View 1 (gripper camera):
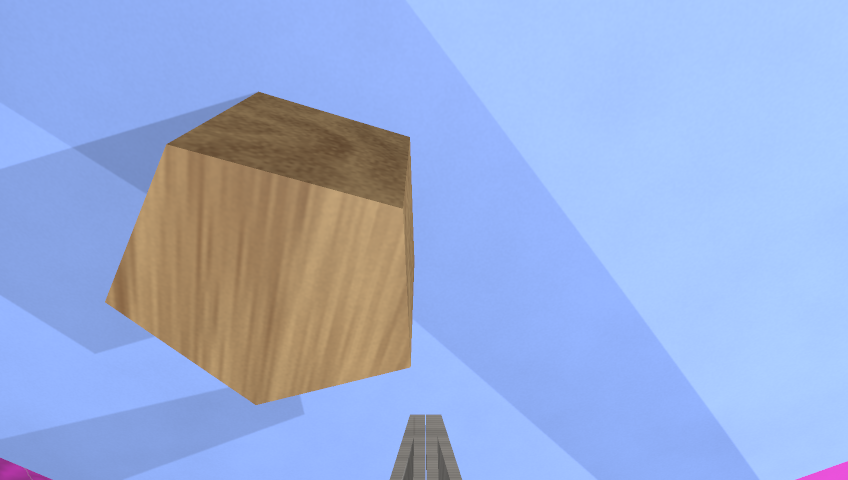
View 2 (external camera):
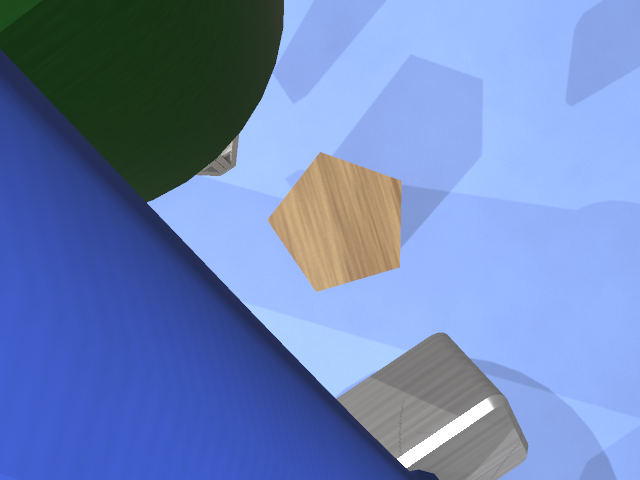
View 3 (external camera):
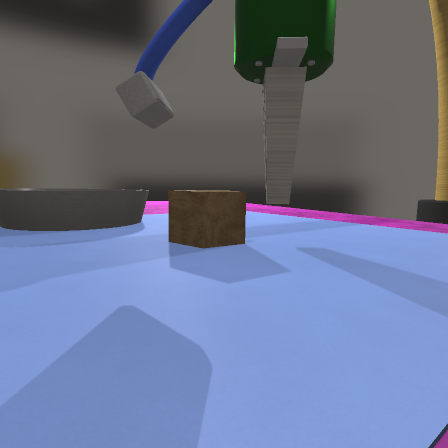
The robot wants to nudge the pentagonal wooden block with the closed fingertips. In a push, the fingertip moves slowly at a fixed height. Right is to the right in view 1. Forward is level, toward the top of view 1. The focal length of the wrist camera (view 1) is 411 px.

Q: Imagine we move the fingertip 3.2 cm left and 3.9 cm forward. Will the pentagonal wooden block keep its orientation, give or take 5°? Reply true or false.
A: false

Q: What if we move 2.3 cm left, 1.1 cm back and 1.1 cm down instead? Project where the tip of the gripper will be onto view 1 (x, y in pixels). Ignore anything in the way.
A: (343, 425)

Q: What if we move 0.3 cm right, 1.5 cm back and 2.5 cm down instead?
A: (435, 392)

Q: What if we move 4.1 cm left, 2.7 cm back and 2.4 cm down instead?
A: (302, 420)

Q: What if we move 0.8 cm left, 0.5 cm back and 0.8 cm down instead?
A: (394, 418)

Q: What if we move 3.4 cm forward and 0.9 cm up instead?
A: (426, 369)
